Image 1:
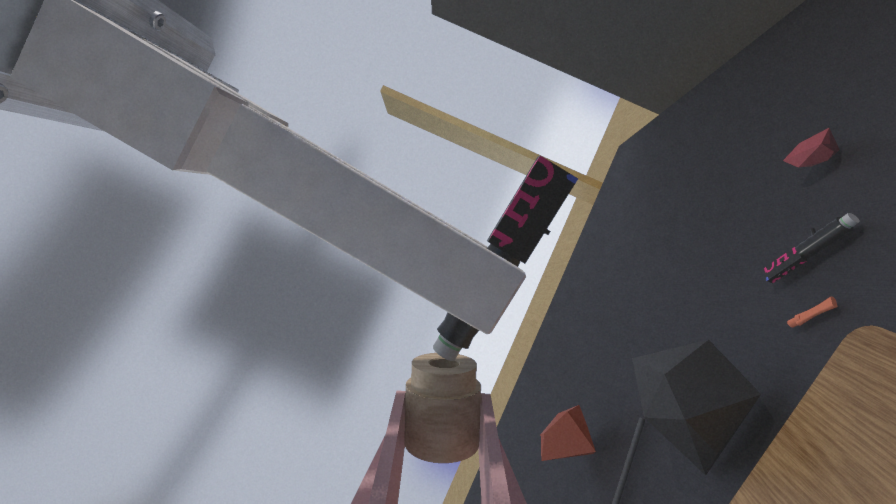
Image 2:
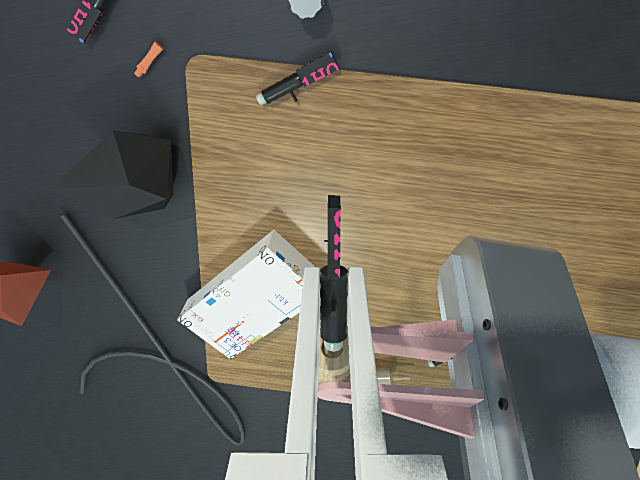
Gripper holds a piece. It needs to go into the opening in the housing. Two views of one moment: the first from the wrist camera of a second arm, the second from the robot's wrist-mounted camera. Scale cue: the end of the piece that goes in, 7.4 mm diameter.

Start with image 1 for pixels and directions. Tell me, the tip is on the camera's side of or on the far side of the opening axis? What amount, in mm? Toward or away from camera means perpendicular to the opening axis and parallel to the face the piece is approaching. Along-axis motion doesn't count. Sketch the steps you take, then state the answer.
Image 1: tip at (443, 353), opening at (444, 362)
Image 2: tip at (333, 345), opening at (332, 347)
Let g be the gap along the axis, d the offset away from image 1's camera, and s the offset to the right in image 1
s ≈ -0.3 mm
In image 1 it looks 2.5 mm out along the axis: 0.95 g + 0.33 d = 2.5
In image 2 it looks 0.7 mm across the axis (right is positive): -1.0 d + 0.07 s = 0.7
Solving: g = 2.9 mm, d = -0.7 mm
Final answer: Camera's side, 0.7 mm
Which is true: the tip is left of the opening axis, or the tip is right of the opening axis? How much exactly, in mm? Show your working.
Tip at (443, 353), opening at (444, 362)
Gap along the axis ≈ 2.9 mm
Pushed straight in, it lands at (443, 363)
Its miss has a component of 1.1 px left
Scale that way ≈ 3.51 px/mm
Offset = 1.1 / 3.51 = 0.3 mm
Final answer: Left, 0.3 mm
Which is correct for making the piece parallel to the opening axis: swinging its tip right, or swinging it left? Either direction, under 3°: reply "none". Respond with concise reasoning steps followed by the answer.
Tip at (443, 353)
50 mm back along its center line: (537, 200)
If it were straight, that would be at (448, 174)
The difference has a component of 89.3 px right
At about 3.69 px/mm, that's 89.3 / 3.69 = 24.2 mm
Its back end leans asin(24.2 / 50) = 29° that way, so its tip points left
Final answer: Right
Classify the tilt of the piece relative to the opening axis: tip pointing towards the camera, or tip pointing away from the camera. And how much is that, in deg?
Away, 1°
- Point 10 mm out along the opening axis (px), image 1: (445, 328)
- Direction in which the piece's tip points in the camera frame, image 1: [-0.51, 0.85, 0.11]
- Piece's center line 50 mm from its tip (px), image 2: (334, 229)
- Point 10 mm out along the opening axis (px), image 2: (331, 337)
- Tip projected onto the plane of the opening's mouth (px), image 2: (333, 348)
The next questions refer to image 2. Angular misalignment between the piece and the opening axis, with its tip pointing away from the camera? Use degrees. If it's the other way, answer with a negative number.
-29
